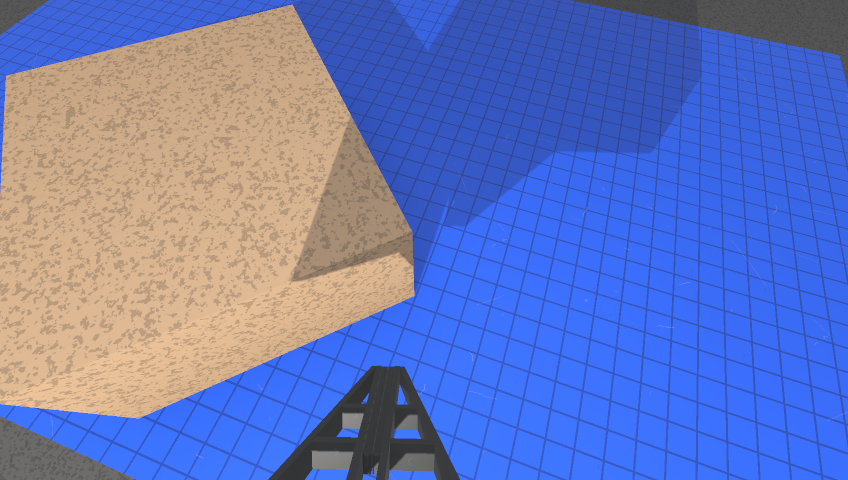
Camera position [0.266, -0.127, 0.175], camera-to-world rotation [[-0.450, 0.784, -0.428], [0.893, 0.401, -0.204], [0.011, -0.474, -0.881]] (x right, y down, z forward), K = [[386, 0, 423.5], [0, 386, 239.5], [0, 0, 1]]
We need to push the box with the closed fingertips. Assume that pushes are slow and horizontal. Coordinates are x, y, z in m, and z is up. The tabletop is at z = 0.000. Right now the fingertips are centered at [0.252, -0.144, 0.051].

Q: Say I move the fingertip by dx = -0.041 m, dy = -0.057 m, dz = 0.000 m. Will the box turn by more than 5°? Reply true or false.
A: true

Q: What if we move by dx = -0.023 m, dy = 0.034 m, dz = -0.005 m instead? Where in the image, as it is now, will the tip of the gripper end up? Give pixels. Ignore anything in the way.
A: [516, 360]

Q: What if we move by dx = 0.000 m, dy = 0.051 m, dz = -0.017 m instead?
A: [530, 457]

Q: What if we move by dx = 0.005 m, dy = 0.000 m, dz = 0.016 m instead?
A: [374, 380]
